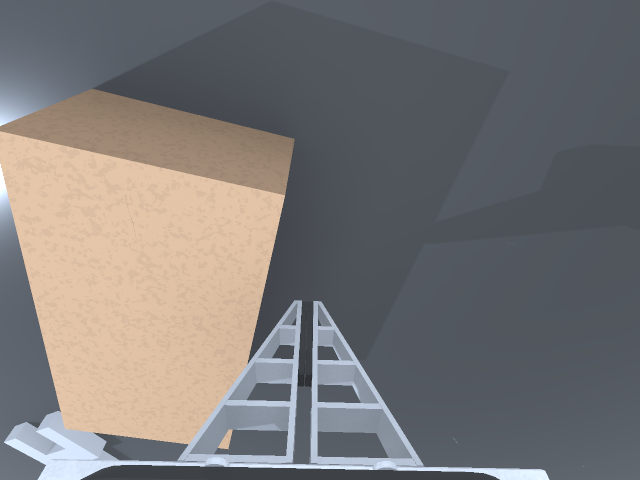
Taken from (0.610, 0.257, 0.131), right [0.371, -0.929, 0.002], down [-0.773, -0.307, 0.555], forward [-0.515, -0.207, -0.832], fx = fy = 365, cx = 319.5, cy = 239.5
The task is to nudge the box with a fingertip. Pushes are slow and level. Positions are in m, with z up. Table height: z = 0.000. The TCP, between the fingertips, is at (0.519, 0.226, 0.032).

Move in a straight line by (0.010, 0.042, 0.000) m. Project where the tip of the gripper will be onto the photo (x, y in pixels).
(200, 254)

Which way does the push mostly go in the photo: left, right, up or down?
left

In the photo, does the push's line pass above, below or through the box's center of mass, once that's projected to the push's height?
Above it

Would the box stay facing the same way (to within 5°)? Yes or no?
No

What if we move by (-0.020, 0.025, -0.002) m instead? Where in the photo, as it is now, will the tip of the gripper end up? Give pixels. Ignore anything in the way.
(228, 322)

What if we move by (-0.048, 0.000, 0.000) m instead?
(268, 381)

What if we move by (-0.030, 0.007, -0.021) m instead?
(270, 315)

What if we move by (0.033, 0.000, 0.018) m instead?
(347, 274)
